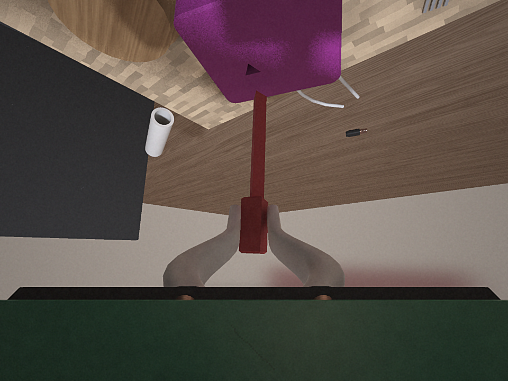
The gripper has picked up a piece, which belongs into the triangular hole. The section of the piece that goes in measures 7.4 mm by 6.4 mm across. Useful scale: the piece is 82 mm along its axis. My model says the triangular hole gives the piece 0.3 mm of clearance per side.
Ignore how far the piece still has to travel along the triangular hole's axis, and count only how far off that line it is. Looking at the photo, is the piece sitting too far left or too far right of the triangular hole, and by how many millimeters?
Too far right, 4 mm
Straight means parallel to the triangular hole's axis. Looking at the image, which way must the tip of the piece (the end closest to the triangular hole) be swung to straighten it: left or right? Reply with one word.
left
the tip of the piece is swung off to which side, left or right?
right
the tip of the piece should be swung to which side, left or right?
left
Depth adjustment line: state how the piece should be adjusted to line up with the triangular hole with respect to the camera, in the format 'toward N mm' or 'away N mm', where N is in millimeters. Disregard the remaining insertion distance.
toward 10 mm
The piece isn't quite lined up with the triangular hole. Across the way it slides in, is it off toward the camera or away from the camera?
away
